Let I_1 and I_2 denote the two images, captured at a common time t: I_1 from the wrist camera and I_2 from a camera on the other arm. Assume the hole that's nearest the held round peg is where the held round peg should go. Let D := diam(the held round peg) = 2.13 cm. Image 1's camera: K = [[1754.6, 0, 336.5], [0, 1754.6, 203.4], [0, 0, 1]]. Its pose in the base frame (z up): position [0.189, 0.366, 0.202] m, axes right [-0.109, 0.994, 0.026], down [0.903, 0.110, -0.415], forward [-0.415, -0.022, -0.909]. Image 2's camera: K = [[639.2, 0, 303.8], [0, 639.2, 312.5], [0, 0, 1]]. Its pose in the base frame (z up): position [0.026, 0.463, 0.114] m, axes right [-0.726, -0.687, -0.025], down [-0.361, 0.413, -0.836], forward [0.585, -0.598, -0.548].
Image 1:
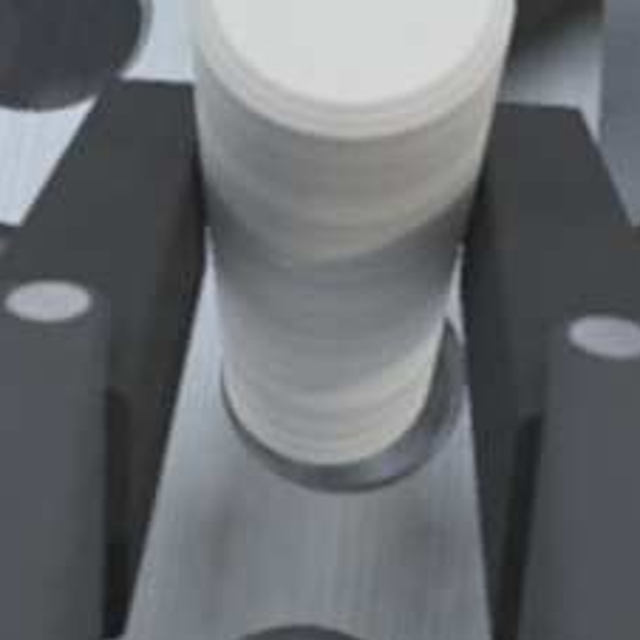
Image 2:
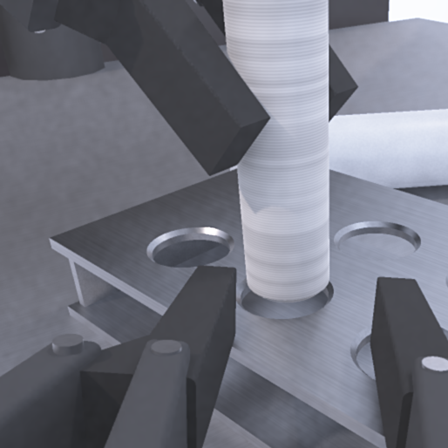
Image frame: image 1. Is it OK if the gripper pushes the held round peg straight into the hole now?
Not yet. Shift the held round peg 0.002 m right. Then push it straight in.

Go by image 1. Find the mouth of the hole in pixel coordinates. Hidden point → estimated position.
(343, 373)

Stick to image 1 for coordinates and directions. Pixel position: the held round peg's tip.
(326, 369)

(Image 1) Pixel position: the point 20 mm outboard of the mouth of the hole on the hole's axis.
(350, 303)

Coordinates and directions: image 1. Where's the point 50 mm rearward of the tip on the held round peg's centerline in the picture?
(340, 156)

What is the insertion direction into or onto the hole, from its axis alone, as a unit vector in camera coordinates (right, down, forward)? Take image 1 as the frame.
[-0.03, 0.42, 0.91]

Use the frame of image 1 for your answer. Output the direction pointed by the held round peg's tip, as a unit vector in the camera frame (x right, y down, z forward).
[-0.03, 0.42, 0.91]

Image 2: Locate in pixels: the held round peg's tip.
(288, 284)

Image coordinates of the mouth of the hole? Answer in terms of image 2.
(284, 291)

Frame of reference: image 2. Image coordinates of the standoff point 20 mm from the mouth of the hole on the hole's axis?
(280, 220)

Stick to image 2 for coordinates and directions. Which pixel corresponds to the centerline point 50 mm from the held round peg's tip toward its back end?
(279, 85)

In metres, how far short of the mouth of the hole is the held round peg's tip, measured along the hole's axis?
0.001 m

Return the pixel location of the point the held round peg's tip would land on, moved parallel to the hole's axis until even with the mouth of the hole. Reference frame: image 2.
(288, 288)

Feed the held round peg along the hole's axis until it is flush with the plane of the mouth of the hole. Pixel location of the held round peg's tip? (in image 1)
(326, 373)
